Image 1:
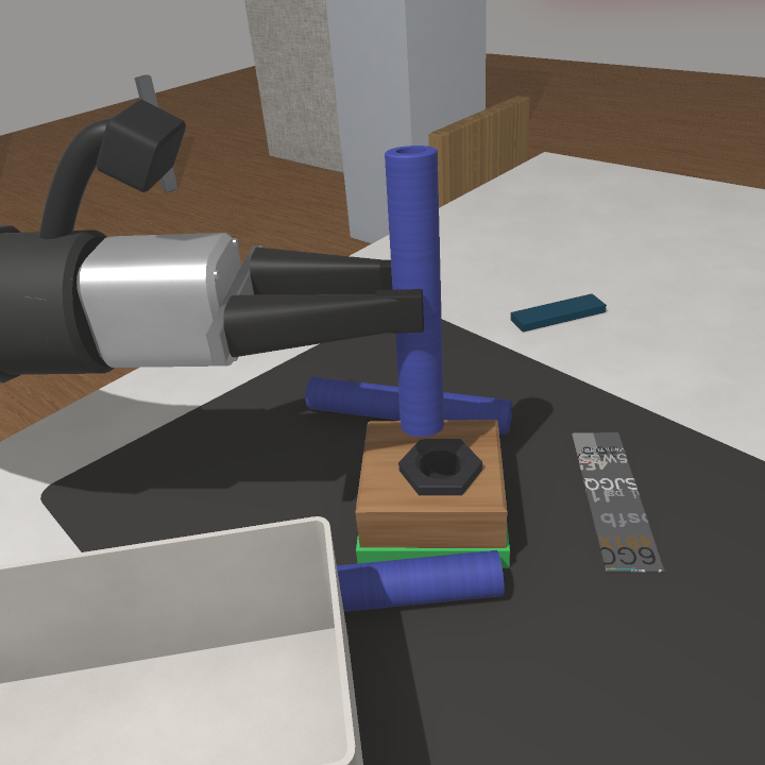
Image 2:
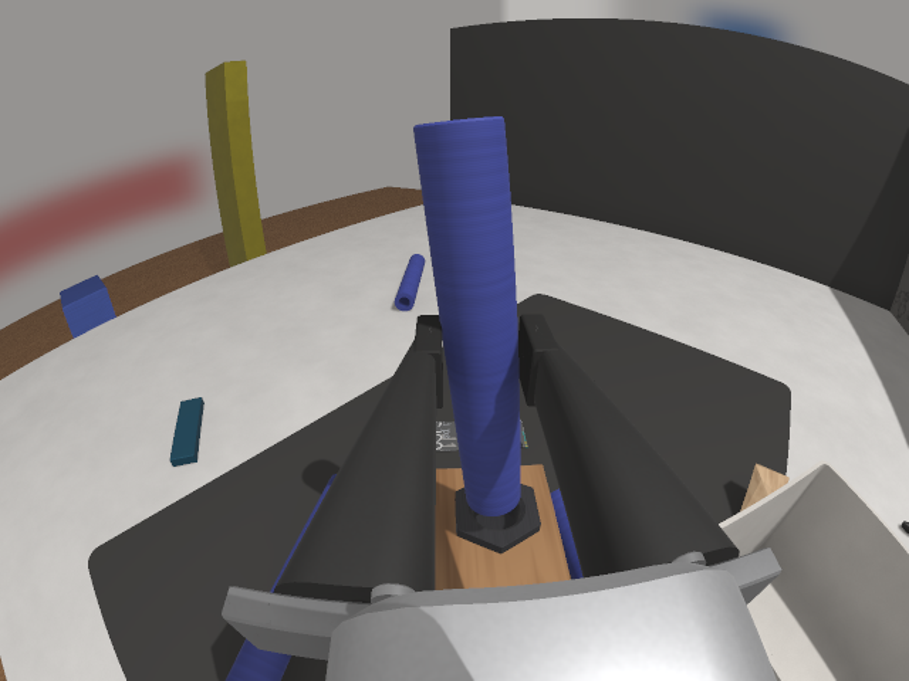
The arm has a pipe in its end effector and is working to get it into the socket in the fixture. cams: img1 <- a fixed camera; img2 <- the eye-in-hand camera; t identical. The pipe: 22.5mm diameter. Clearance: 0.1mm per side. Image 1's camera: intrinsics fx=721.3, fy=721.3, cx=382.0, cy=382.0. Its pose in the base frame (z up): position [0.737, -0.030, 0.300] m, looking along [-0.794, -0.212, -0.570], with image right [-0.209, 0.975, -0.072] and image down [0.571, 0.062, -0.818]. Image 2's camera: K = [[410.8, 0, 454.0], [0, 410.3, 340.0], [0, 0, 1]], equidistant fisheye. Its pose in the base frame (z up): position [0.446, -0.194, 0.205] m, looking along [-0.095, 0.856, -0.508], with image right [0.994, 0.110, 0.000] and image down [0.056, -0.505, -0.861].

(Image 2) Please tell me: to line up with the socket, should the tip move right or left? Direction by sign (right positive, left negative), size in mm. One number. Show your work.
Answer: Tip at (493, 494), socket at (496, 507)
Gap along the axis ≈ 21.5 mm
Pushed straight in, it lands at (490, 523)
Its miss has a component of 5.0 px left
Scale that way ≈ 2.19 px/mm
Offset = 5.0 / 2.19 = 2.3 mm
=> 2.3

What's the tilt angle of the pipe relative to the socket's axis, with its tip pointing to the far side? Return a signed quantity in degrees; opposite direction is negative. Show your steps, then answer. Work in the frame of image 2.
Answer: If it were straight, the pipe would be seen about 38° from end-on
It's seen about 38° from end-on
Its top leans 38 - 38 = 0°
=> 0

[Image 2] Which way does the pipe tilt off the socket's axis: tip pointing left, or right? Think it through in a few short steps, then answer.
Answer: Tip at (493, 494)
50 mm back along its center line: (486, 402)
If it were straight, that would be at (502, 401)
The difference has a component of 16.2 px left
At about 3.01 px/mm, that's 16.2 / 3.01 = 5.4 mm
Its top leans asin(5.4 / 50) = 6° that way, so its tip points right
=> Right

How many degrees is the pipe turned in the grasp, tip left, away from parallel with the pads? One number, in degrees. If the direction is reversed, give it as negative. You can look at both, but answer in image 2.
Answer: -6

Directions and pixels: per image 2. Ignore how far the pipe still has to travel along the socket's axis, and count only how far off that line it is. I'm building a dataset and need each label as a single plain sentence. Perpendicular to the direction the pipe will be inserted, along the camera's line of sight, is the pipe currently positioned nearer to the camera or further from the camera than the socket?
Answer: It is positioned nearer to the camera.
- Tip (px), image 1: (422, 425)
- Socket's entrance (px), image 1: (440, 461)
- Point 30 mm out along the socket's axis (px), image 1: (438, 416)
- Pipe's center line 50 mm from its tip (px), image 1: (418, 337)
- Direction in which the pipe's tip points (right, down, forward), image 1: [0.06, 0.88, 0.48]
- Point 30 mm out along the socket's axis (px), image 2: (502, 465)
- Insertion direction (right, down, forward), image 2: [0.00, 0.86, 0.51]
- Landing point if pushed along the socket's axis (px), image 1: (423, 456)

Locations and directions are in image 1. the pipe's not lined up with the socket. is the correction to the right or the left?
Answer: to the right
